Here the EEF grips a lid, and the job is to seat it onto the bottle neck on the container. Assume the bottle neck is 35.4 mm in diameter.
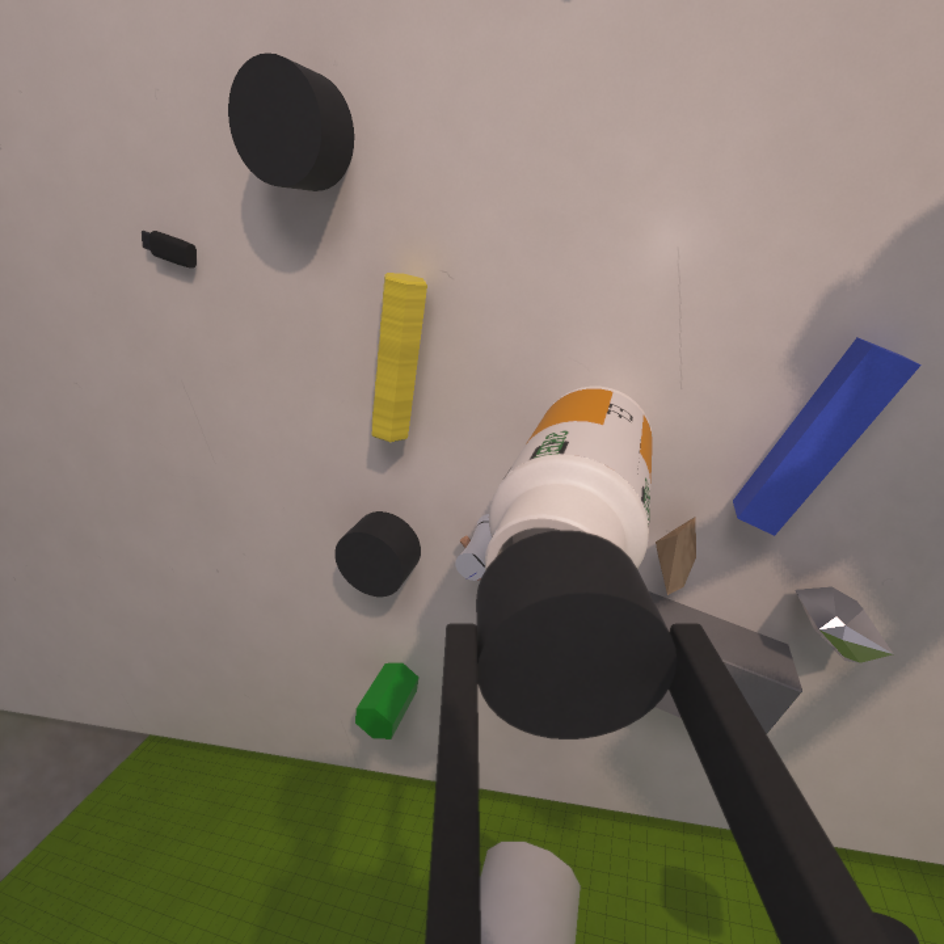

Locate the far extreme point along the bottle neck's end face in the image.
(535, 624)

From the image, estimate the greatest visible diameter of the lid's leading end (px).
166 px

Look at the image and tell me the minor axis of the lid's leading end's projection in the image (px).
130 px

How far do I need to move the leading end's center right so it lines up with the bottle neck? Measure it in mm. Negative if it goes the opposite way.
-3.7

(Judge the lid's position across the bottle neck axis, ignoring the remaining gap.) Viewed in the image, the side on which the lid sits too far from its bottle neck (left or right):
Right

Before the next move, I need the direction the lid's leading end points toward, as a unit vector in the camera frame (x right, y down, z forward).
[0.00, -0.42, 0.91]

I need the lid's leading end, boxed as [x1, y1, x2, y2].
[476, 529, 641, 661]

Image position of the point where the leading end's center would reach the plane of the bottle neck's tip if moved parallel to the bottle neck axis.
(563, 581)

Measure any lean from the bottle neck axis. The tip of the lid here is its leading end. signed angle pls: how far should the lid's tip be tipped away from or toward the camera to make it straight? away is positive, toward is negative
-4°

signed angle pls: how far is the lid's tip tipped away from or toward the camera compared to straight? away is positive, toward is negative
+4°

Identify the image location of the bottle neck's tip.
(549, 576)

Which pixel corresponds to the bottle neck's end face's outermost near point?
(565, 522)

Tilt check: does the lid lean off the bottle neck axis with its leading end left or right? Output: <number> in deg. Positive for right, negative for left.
-19

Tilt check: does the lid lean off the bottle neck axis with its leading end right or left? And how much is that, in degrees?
Left, 19°

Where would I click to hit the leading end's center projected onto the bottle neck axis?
(543, 594)

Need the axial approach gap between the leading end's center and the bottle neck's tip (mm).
7.5 mm

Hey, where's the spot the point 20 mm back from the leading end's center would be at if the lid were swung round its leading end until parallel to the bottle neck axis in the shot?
(541, 661)

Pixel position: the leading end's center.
(558, 600)

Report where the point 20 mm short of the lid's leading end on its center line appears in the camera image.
(574, 664)
